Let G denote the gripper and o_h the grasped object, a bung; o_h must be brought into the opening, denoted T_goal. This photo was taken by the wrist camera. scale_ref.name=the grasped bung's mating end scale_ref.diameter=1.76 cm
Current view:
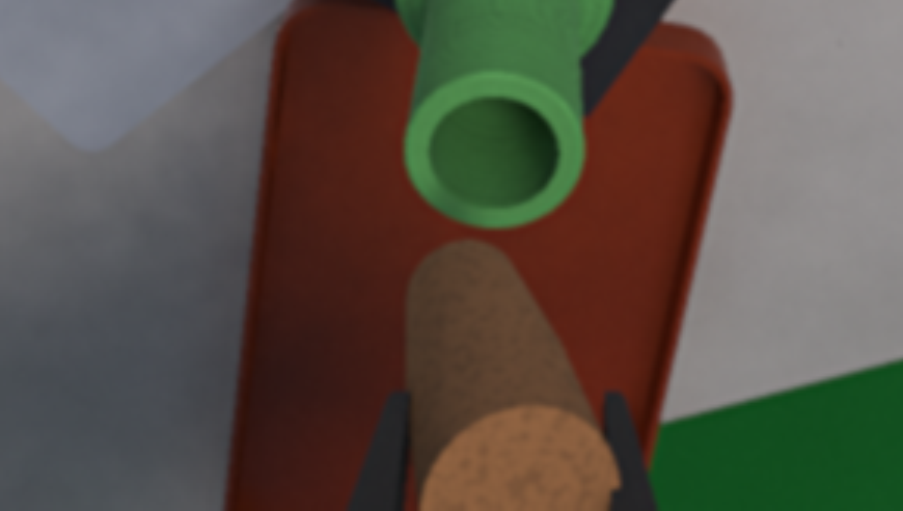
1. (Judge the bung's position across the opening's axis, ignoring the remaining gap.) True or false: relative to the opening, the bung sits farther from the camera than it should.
True
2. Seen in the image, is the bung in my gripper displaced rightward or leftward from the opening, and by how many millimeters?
Leftward, 3 mm
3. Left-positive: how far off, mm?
3 mm
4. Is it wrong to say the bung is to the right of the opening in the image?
Yes
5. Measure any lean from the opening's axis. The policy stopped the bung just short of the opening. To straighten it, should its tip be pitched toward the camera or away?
Its tip should be pitched toward the camera.
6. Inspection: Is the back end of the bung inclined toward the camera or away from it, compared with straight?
The back end is inclined 15° toward the camera.
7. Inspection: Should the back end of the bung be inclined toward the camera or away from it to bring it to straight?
The back end should be inclined 15° away from the camera.
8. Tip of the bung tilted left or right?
Left
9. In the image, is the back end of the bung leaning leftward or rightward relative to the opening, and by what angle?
Rightward, 10°
